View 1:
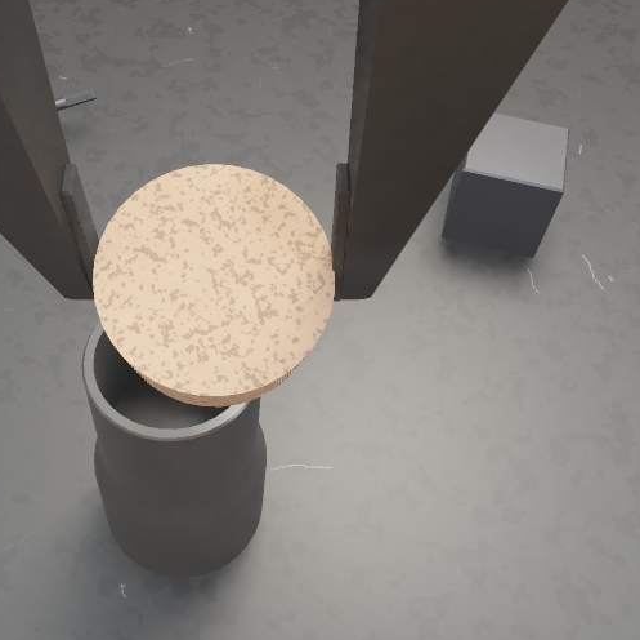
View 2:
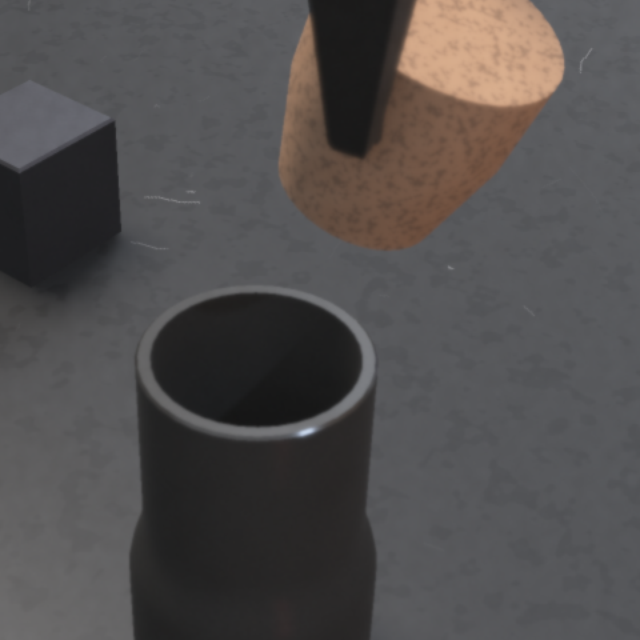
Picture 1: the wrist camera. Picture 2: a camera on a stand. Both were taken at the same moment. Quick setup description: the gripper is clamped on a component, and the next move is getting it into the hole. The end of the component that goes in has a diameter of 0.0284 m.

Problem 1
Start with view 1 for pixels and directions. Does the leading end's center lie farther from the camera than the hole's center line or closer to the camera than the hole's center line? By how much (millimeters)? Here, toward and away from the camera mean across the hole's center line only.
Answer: 11 mm closer

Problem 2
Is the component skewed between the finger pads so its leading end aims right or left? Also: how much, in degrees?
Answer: 4° left

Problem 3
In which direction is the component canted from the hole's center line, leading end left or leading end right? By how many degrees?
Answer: 1° right

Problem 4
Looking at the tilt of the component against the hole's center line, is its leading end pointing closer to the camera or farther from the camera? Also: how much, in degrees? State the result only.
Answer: 20° farther

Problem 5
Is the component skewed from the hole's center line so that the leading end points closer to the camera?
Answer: no

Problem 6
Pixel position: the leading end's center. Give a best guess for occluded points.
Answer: [216, 329]

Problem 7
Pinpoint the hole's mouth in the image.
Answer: [173, 358]

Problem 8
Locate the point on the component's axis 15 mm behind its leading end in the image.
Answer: [215, 303]

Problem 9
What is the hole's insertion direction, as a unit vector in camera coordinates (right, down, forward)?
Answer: [-0.05, 0.57, 0.82]

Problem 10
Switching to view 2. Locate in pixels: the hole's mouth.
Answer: [257, 356]

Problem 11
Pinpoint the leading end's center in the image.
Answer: [357, 189]

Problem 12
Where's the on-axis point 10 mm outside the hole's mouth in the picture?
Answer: [257, 297]

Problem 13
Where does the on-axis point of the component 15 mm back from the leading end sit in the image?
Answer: [403, 100]

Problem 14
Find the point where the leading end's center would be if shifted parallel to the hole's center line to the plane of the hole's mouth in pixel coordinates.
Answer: [347, 341]

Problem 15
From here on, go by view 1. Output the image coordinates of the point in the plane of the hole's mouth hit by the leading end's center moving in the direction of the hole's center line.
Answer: [216, 407]

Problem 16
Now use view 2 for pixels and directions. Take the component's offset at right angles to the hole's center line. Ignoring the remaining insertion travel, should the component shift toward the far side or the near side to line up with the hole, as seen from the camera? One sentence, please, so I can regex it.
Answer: It should shift toward the near side.

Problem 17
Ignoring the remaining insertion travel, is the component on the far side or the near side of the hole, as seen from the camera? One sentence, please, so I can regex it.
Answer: It is on the far side.
